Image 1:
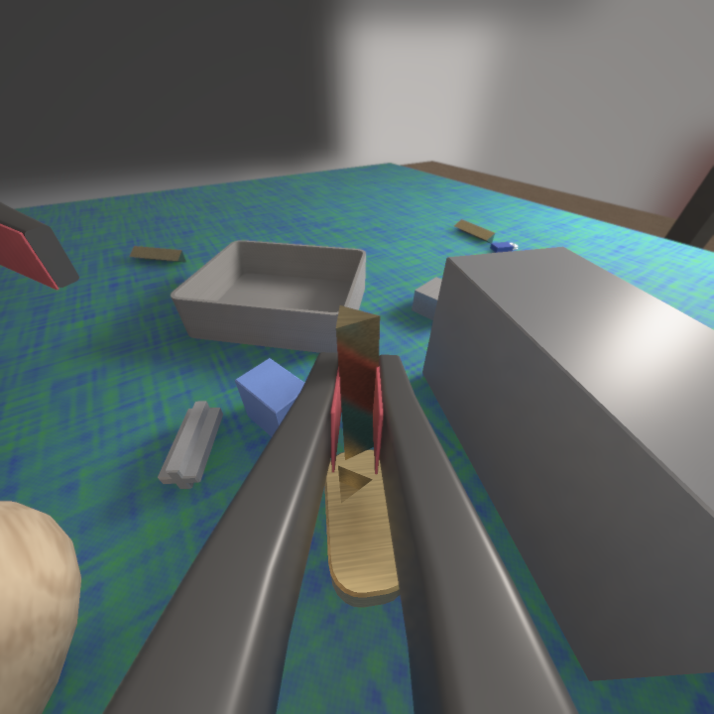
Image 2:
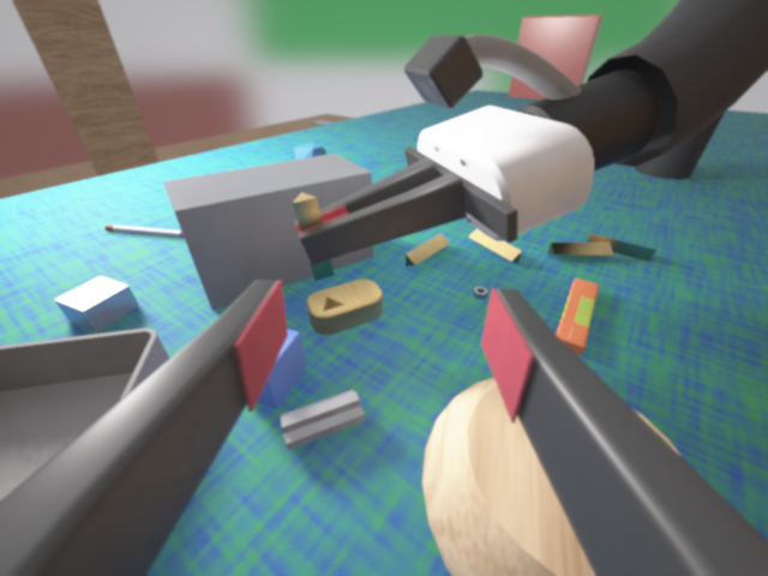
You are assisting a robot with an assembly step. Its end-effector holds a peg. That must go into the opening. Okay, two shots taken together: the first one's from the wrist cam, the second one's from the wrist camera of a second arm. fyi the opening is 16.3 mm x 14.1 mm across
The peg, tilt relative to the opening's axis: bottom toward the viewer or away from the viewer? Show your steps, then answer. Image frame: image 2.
If it were straight, the peg would be seen about 57° from end-on
It's seen about 54° from end-on
Its upper end leans 57 - 54 = 3° toward the viewer, so its bottom points away from the viewer
So: Away

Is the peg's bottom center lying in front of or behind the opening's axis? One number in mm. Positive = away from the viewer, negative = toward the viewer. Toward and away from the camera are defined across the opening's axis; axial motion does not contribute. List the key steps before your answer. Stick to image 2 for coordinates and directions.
Image 2: bottom at [323, 275], opening at [331, 304]
Image 1: bottom at [356, 445], opening at [350, 482]
Let g be the gap along the axis, d the offset away from image 2's camera, and s the offset to the right in image 2
s ≈ -3.0 mm
In image 2 it looks 19.5 mm out along the axis: 0.78 g + 0.62 d + 0.01 s = 19.5
In image 1 it looks 2.2 mm across the axis (right is positive): 0.98 d - 0.18 s = 2.2
Solving: g = 23.7 mm, d = 1.7 mm
So: 1.7

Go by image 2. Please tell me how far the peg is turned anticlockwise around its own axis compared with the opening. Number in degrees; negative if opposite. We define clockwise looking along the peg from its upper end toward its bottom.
-9
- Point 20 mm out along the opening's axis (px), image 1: [350, 457]
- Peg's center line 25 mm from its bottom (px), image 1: [354, 395]
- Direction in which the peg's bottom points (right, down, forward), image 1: [0.02, 0.81, 0.58]
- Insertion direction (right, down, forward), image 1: [-0.01, 0.74, 0.67]
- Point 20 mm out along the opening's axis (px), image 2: [329, 280]
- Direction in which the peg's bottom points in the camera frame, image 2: [0.09, 0.76, 0.64]
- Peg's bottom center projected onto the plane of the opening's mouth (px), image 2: [327, 303]
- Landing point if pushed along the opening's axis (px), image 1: [355, 475]

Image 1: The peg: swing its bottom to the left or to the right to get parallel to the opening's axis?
Left

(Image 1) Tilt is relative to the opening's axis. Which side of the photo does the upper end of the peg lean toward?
The left.
